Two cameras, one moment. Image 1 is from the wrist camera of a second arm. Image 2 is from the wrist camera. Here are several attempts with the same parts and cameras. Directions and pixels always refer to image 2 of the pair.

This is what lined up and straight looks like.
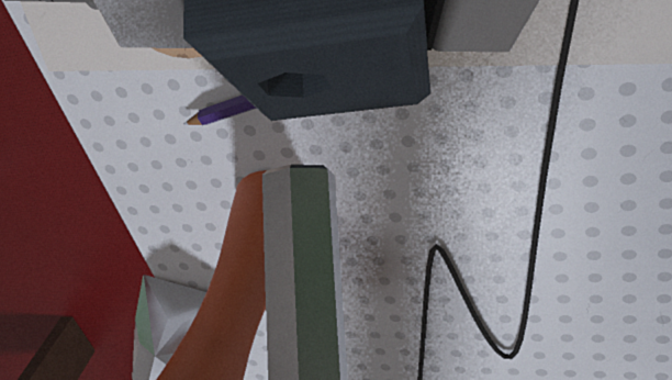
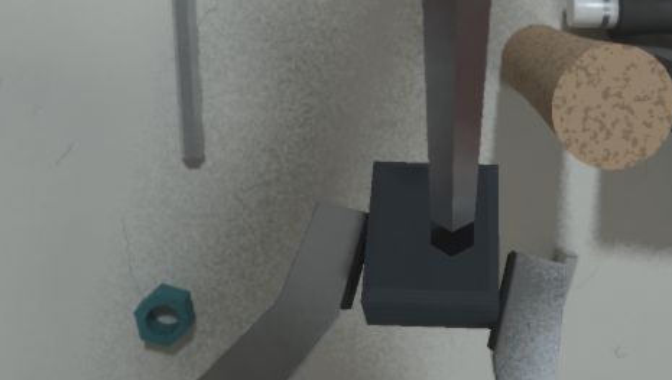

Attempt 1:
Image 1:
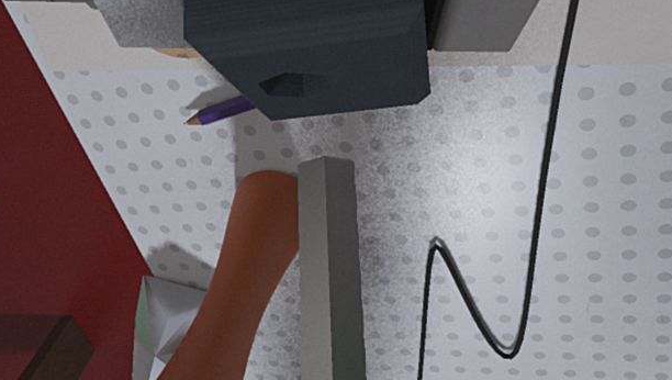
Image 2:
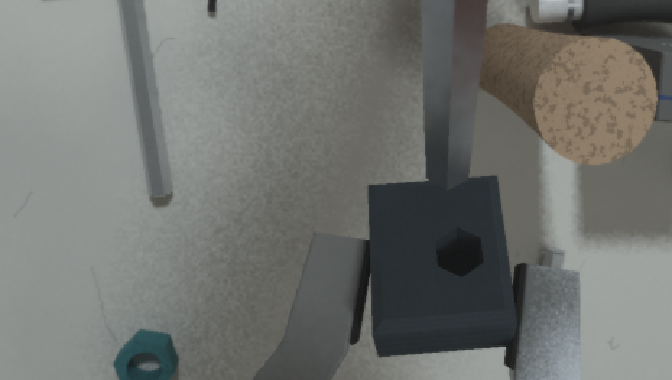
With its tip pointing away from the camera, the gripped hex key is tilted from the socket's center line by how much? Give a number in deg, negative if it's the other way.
6
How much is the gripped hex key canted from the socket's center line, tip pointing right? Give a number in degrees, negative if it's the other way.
-1
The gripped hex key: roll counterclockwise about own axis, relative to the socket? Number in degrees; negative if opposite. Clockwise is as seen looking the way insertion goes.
-7
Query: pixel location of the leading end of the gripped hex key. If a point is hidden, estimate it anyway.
x=447, y=168

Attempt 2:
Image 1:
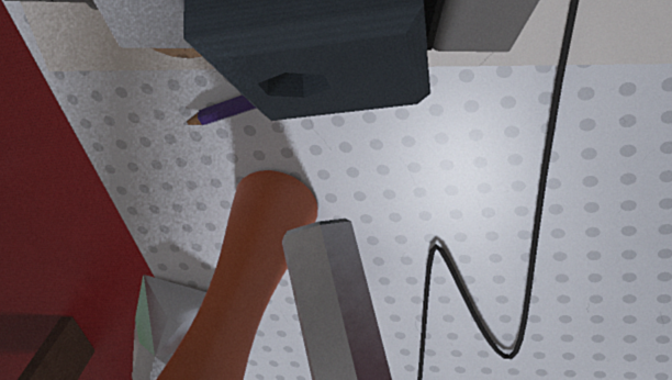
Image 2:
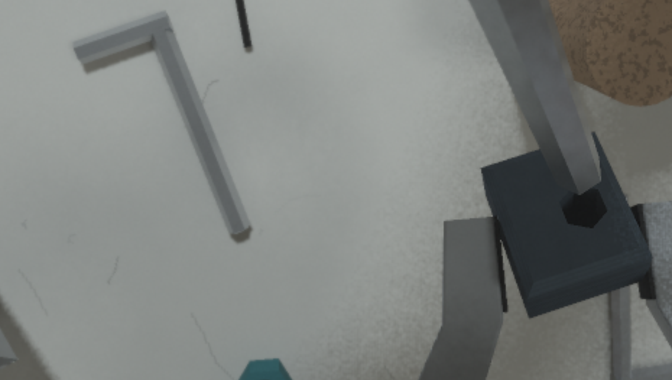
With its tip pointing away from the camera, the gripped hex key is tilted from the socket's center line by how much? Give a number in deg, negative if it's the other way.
5
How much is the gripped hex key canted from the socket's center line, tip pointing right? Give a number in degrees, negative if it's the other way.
10
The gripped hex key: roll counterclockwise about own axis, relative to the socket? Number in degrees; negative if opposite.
-18
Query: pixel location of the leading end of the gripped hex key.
x=578, y=172

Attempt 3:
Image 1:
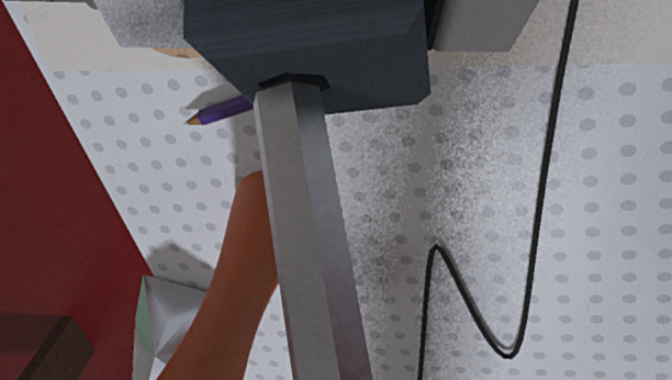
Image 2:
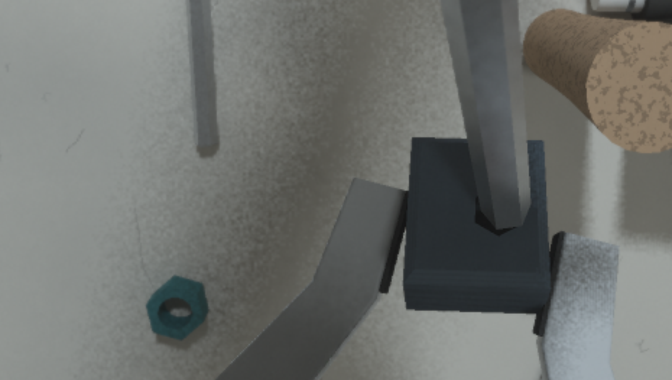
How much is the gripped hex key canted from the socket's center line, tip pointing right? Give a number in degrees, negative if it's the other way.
7
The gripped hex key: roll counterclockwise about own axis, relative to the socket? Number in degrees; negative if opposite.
-22
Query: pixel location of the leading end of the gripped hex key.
x=506, y=208
